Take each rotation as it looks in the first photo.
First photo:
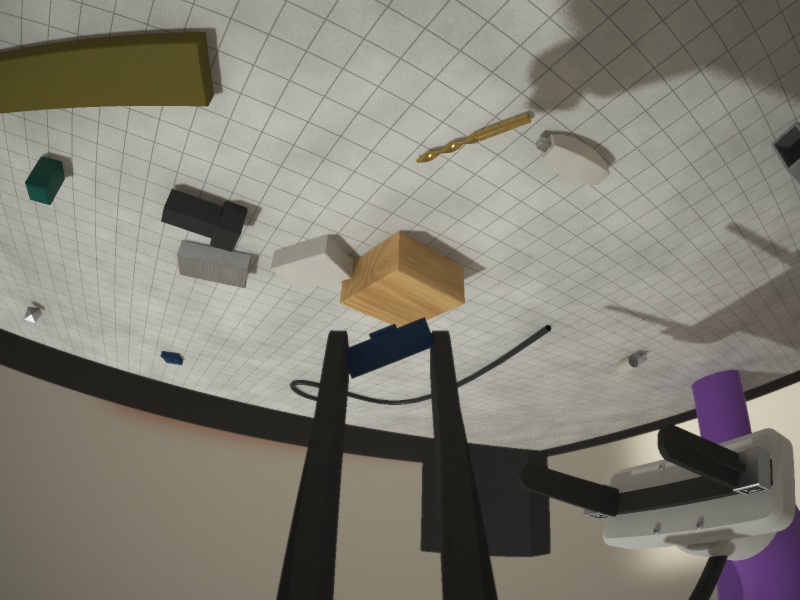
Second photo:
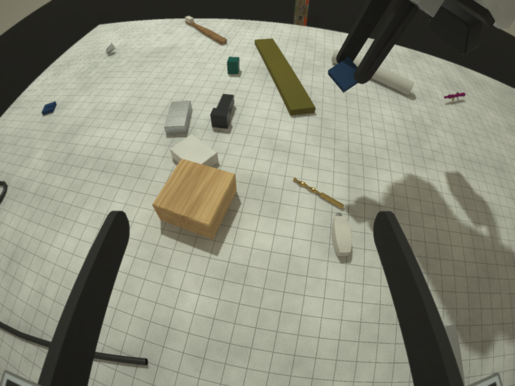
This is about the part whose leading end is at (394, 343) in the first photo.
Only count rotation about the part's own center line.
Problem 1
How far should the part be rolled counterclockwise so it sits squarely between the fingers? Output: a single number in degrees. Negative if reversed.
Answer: -22
